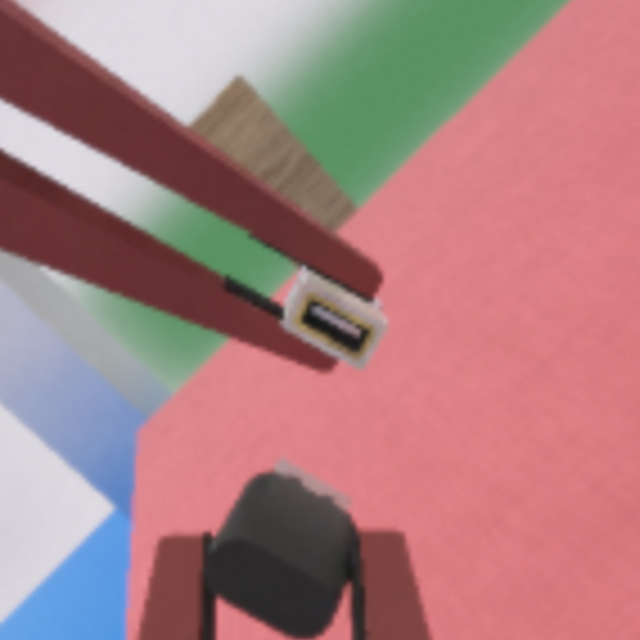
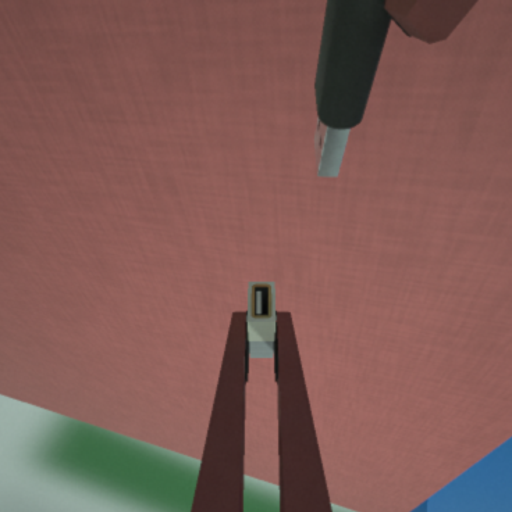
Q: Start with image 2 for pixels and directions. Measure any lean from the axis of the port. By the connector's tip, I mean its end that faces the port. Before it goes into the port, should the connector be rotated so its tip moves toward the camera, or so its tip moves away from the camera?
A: It should be rotated so its tip moves toward the camera.
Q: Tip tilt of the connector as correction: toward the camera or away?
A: As correction, the tip should be tilted 6° toward the camera.
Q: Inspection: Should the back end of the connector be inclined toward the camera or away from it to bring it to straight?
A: The back end should be inclined 6° away from the camera.
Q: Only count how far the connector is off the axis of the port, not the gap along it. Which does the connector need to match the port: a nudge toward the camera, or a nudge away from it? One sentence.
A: It needs a nudge toward the camera.
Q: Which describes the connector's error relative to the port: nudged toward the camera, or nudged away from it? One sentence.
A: It's nudged away from the camera.
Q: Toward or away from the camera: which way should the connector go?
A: Toward the camera
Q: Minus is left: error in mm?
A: 14 mm
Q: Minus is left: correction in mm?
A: -14 mm
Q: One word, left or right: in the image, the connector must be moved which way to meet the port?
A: left
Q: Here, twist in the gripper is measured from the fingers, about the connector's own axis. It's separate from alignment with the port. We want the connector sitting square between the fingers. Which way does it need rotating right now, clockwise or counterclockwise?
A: It needs rotating counterclockwise, by 30°.
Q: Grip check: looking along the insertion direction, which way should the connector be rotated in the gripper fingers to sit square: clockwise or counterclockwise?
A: Counterclockwise
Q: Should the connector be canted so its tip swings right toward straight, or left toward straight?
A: Right
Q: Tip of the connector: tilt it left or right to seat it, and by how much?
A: Right by 2°
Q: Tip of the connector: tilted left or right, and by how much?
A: Left by 2°
